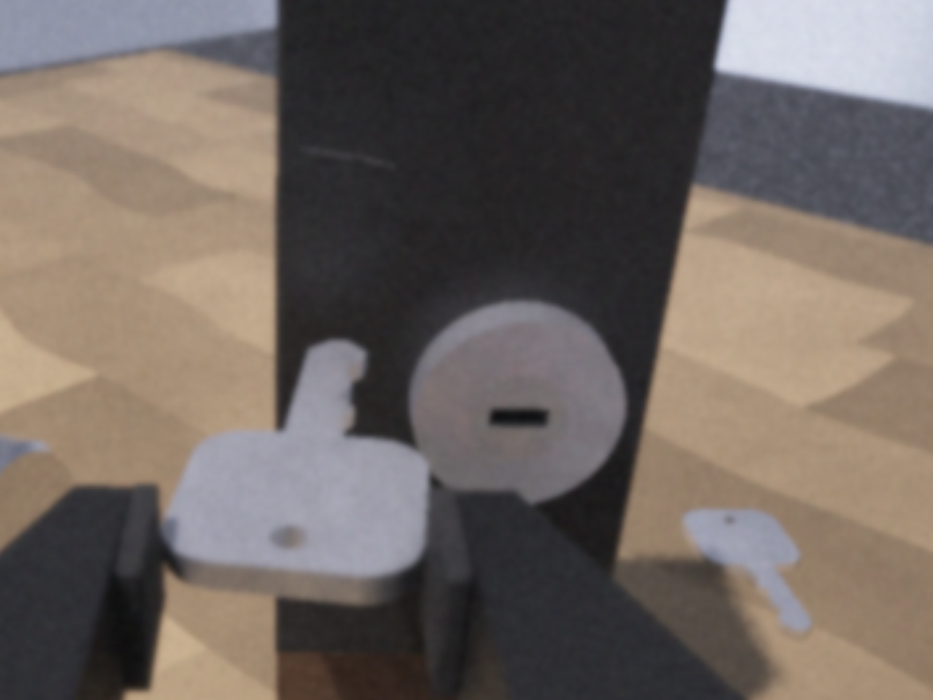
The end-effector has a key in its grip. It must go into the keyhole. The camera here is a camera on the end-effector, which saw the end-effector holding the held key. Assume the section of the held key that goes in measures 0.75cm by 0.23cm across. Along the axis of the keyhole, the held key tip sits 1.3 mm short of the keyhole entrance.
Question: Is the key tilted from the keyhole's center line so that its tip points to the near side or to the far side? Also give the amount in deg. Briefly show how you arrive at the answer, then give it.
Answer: Tip at (339, 349)
50 mm back along its center line: (285, 569)
If it were straight, that would be at (355, 574)
The difference has a component of 16.4 px to the near side
At about 8.56 px/mm, that's 16.4 / 8.56 = 1.9 mm
Its tail end leans asin(1.9 / 50) = 2° that way, so its tip points to the far side
Answer: far side, 2°
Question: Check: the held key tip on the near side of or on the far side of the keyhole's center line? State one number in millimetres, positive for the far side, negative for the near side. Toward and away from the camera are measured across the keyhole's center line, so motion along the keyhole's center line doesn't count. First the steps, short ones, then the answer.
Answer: Tip at (339, 349), keyhole at (518, 417)
Gap along the axis ≈ 1.3 mm
Pushed straight in, it lands at (339, 344)
Its miss has a component of 110.7 px to the near side
Scale that way ≈ 6.49 px/mm
Offset = 110.7 / 6.49 = 17.1 mm
Answer: -17.1
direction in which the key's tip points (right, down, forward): [0.17, -0.51, 0.84]
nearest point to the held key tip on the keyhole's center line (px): (520, 422)
